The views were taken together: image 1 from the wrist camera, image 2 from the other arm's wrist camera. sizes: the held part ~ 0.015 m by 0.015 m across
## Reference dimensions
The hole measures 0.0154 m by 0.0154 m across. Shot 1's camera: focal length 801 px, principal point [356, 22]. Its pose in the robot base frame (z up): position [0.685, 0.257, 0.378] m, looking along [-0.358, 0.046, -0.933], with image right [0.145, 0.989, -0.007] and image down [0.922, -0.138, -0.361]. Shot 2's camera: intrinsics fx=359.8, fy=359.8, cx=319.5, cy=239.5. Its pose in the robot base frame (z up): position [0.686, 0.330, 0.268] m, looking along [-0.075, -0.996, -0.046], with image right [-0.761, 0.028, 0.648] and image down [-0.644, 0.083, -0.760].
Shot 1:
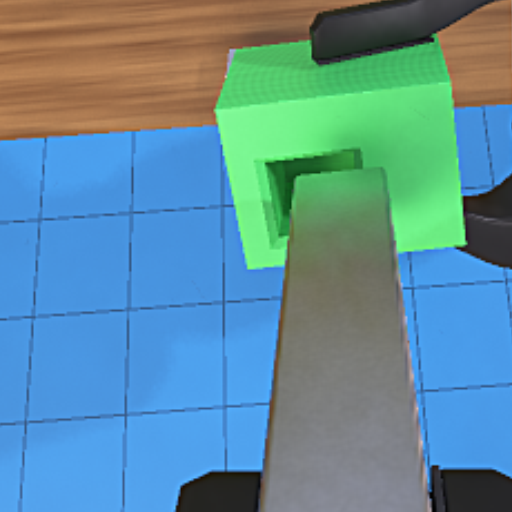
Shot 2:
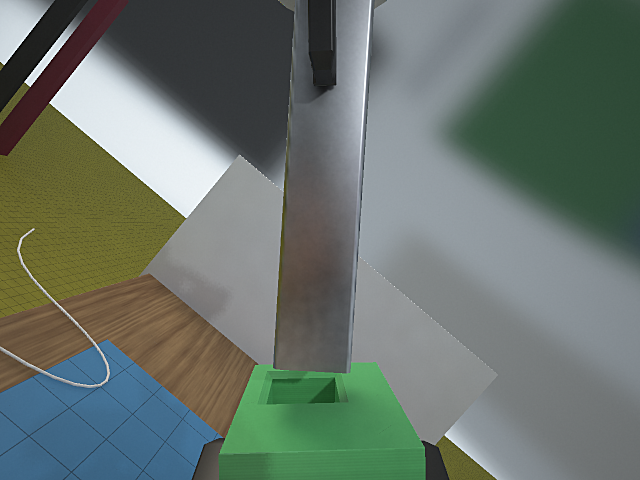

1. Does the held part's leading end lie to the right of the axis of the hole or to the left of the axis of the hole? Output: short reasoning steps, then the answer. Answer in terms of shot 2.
Tip at [312, 357], hole at [303, 385]
Gap along the axis ≈ 8.0 mm
Pushed straight in, it lands at [312, 395]
Its miss has a component of 8.8 px right
Scale that way ≈ 4.59 px/mm
Offset = 8.8 / 4.59 = 1.9 mm
=> right
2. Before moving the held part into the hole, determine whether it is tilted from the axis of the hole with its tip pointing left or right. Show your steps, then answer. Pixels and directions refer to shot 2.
Tip at [312, 357]
50 mm back along its center line: [327, 118]
If it were straight, that would be at [309, 120]
The difference has a component of 16.9 px right
At about 4.79 px/mm, that's 16.9 / 4.79 = 3.5 mm
Its back end leans asin(3.5 / 50) = 4° that way, so its tip points left
=> left
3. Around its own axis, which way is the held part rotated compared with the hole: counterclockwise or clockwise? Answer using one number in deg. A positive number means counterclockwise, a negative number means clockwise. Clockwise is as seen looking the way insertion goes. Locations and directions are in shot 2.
-1
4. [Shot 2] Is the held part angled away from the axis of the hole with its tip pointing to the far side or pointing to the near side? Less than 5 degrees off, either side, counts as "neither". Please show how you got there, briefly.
If it were straight, the held part would be seen about 72° from end-on
It's seen about 71° from end-on
Its back end leans 72 - 71 = 1° to the near side, so its tip points to the far side
=> neither
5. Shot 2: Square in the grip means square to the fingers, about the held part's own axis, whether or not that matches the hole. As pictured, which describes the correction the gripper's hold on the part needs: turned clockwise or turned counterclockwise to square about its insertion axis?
It needs to be turned clockwise.
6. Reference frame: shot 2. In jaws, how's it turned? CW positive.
-6°
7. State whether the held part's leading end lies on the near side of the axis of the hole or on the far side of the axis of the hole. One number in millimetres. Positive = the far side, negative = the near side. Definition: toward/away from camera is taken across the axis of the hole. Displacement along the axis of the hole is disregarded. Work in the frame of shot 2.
-5.5
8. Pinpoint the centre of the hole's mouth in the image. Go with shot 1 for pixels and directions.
[314, 199]
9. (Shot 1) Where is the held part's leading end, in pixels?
[344, 212]
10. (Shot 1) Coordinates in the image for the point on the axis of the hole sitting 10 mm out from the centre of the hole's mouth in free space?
[312, 233]
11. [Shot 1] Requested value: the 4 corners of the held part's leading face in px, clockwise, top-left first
[293, 176], [385, 166], [394, 248], [304, 257]
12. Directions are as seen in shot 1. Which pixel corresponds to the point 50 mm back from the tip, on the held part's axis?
[349, 453]
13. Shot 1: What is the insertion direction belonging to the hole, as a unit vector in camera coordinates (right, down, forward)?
[-0.01, -0.34, 0.94]
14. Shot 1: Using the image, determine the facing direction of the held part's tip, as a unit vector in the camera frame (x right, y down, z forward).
[-0.02, -0.27, 0.96]
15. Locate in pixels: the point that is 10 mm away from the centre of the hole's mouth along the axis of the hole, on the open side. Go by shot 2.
[303, 340]
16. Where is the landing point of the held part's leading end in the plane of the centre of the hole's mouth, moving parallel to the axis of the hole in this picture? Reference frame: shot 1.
[344, 186]
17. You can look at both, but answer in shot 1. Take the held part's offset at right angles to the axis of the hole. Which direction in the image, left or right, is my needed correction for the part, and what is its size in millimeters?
Left, 5.1 mm
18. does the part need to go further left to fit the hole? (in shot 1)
yes
